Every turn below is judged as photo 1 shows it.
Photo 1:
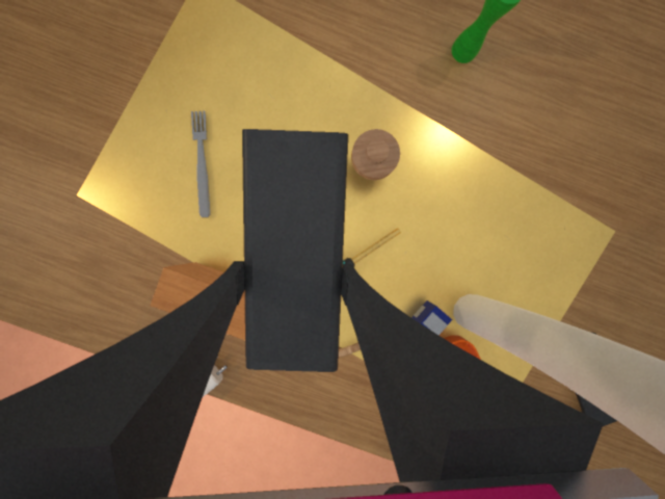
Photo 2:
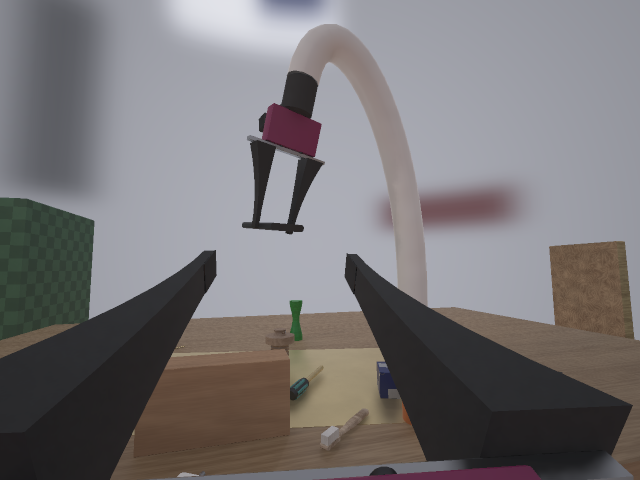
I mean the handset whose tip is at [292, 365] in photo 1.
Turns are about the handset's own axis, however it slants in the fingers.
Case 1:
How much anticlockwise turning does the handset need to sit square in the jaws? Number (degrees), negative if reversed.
+6
